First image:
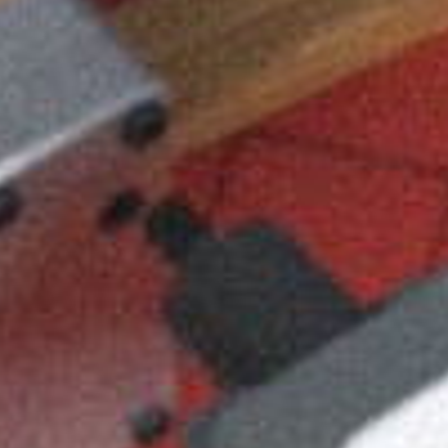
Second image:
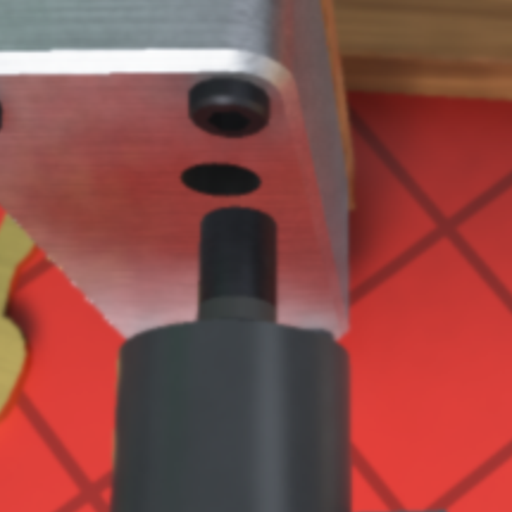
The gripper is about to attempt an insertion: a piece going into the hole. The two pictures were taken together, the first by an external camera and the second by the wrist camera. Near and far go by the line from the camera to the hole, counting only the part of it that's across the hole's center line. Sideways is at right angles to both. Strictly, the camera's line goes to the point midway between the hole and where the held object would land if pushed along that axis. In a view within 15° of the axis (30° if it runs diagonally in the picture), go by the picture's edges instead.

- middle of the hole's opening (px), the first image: (120, 210)
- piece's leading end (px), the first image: (162, 216)
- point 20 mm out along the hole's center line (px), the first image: (213, 313)
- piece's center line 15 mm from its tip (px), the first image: (233, 289)
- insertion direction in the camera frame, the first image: [-0.57, -0.66, 0.50]
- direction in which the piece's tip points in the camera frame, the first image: [-0.57, -0.62, 0.54]
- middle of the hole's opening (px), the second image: (221, 180)
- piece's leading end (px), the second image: (239, 223)
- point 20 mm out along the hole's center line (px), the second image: (217, 379)
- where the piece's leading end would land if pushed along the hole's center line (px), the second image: (240, 165)
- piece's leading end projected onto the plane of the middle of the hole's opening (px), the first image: (135, 186)
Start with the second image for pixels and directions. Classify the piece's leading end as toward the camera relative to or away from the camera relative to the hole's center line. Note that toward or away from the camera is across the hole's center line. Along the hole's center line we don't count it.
toward
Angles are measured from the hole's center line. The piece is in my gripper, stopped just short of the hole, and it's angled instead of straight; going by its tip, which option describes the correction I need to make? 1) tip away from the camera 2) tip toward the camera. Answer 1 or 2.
2
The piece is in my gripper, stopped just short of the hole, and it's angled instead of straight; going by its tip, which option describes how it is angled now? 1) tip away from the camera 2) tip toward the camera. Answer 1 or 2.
1
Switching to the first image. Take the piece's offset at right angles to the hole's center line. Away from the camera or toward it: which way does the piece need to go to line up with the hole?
away
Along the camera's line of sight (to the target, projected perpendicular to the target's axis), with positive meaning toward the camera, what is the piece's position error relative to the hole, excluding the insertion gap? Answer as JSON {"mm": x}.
{"mm": 2.0}
